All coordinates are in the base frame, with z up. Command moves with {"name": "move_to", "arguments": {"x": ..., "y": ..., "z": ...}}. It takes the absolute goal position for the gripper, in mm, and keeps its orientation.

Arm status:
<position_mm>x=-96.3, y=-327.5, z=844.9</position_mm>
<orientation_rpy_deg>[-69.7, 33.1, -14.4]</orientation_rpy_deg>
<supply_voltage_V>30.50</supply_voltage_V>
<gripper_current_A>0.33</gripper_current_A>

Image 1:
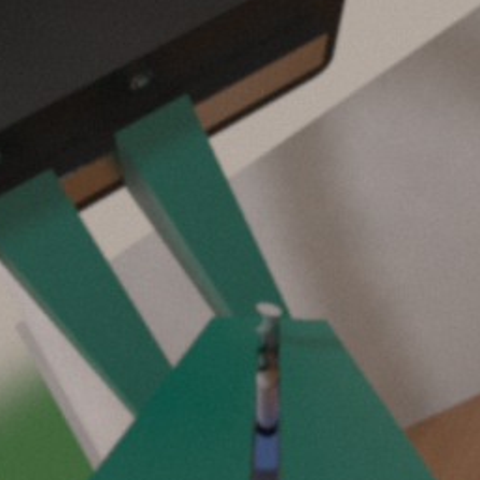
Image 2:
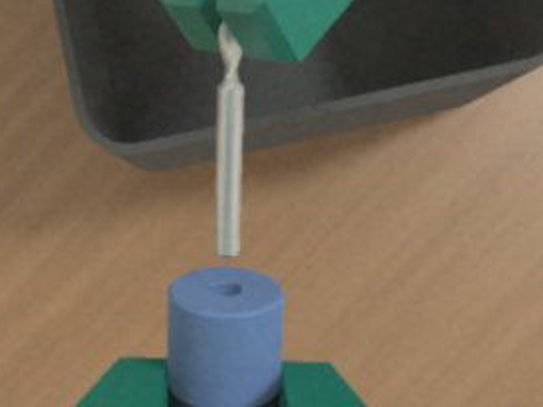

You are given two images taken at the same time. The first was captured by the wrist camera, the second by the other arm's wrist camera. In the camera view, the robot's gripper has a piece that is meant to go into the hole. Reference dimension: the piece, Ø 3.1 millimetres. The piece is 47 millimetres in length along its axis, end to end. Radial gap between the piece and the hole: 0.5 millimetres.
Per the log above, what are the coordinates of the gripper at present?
x=-96.3, y=-327.5, z=844.9
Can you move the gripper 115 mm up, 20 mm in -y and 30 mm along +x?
{"name": "move_to", "arguments": {"x": -66.3, "y": -347.5, "z": 959.9}}
